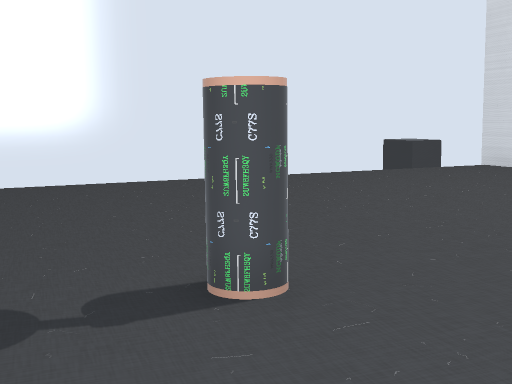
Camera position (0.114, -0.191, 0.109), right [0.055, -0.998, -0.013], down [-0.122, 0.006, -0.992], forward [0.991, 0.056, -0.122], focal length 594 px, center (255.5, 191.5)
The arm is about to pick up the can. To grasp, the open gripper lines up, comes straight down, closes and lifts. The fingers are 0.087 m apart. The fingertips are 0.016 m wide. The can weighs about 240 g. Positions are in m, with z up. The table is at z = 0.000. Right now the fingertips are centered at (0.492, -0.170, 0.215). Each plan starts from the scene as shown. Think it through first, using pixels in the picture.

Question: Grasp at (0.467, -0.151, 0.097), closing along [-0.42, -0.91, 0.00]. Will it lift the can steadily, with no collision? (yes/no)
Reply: Open fingertips: (162, 139) and (287, 140)
Their height above the table: 0.097 m
Way in: clear.
The fingers overlap it by 0.037 m from their tips.
They meet a corner or a slope.
That's too steep for friction to hold.
Answer: no

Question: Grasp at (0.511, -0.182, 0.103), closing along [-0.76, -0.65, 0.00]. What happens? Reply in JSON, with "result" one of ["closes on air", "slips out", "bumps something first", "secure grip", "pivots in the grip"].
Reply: Open fingertips: (237, 128) and (322, 128)
Their height above the table: 0.103 m
Way in: clear.
The fingers overlap it by 0.031 m from their tips.
They meet a corner or a slope.
That's too steep for friction to hold.
Answer: {"result": "slips out"}
